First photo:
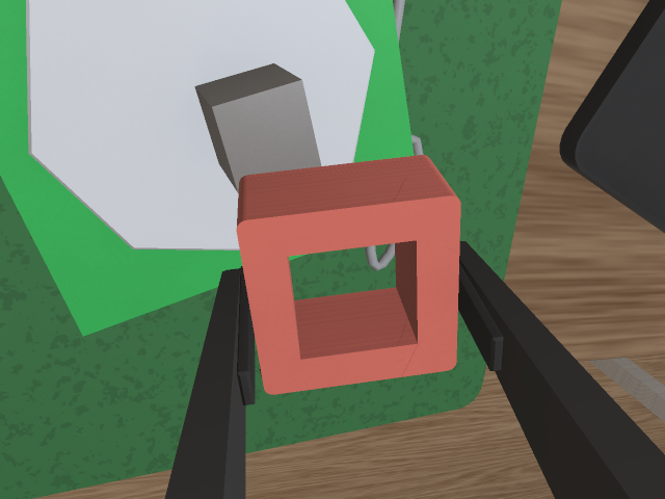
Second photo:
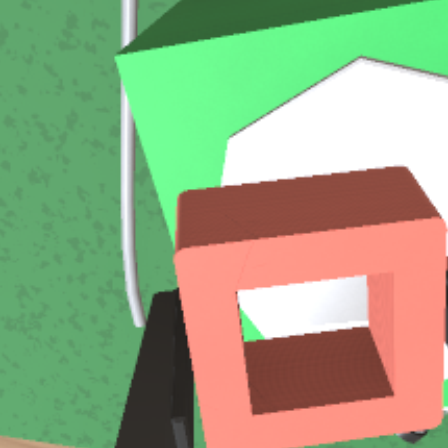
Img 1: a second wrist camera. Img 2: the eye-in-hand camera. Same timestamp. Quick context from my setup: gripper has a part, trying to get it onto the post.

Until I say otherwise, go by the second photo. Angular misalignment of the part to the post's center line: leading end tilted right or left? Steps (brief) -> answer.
Leading end at (302, 279)
20 mm back along its center line: (318, 343)
If it were straight, that would be at (287, 347)
The difference has a component of 30.3 px right
At about 6.43 px/mm, that's 30.3 / 6.43 = 4.7 mm
Its tail end leans asin(4.7 / 20) = 14° that way, so its leading end points left
So: Left
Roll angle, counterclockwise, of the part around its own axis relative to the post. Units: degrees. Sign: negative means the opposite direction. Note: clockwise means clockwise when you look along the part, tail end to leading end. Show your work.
Across its leading end, its midline runs from (191, 293) to (410, 265)
Matched to the post, that would run from (194, 304) to (409, 254)
So it's rolled about 7° clockwise
So: -7
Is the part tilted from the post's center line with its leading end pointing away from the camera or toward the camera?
Away
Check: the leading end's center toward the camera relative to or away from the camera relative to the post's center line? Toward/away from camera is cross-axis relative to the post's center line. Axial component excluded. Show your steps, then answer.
The second photo: leading end at (302, 279), post at (349, 280)
The first photo: leading end at (341, 249), post at (269, 137)
Let g be the gap along the axis, d the offset away from the second photo's camera, and s the offset to the right in the second photo
s ≈ -9.3 mm
In the second photo it looks 0.8 mm out along the axis: 0.53 g + 0.84 d + 0.04 s = 0.8
In the first photo it looks 27.6 mm out along the axis: 0.36 g - 0.63 d - 0.68 s = 27.6
Solving: g = 29.2 mm, d = -17.1 mm
So: Toward
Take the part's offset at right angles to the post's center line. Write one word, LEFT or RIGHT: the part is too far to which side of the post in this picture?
LEFT
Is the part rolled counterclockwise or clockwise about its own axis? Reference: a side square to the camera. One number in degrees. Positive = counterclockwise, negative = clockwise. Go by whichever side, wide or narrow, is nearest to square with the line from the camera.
-9
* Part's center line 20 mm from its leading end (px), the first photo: (355, 299)
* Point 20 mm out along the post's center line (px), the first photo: (294, 162)
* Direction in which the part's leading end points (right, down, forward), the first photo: [-0.11, -0.48, 0.87]
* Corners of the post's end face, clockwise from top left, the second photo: (291, 242), (393, 231), (405, 317), (309, 325)
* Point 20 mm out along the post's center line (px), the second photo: (343, 333)
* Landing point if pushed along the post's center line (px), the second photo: (318, 206)
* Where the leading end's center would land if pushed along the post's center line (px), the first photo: (301, 202)
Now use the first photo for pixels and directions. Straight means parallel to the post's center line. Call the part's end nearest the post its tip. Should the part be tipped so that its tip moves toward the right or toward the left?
Its tip should move toward the left.
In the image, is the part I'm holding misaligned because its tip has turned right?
Yes
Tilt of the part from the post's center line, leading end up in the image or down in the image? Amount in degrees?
Up, 3 degrees
